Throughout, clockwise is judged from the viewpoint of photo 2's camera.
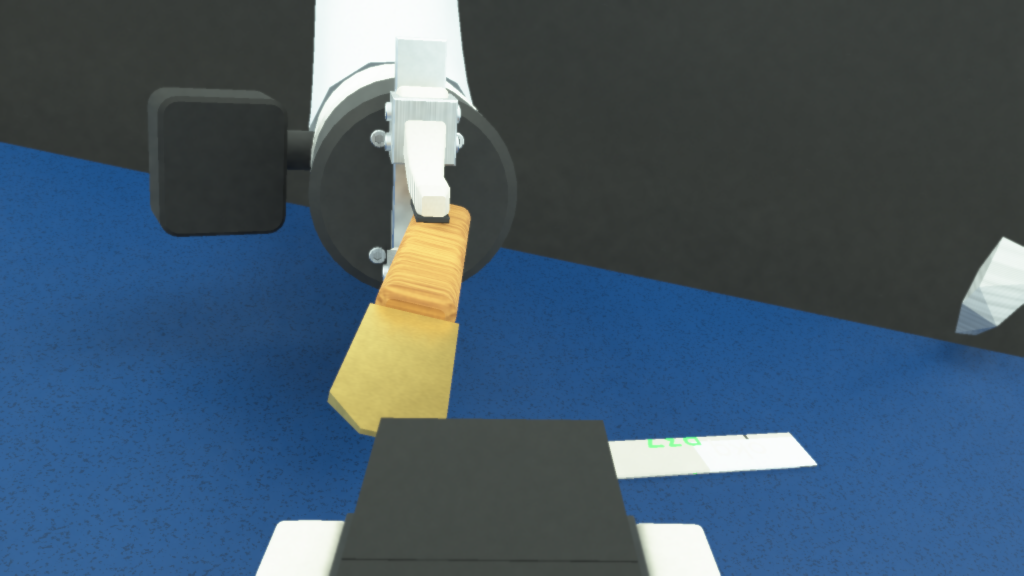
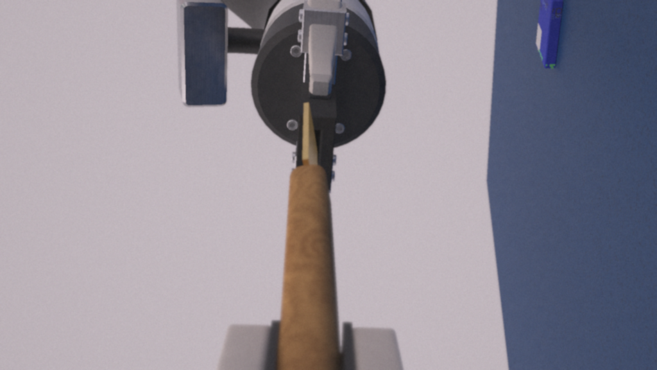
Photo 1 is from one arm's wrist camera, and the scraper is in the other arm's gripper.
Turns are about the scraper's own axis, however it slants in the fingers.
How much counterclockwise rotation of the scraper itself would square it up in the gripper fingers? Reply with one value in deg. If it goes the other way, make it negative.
-11
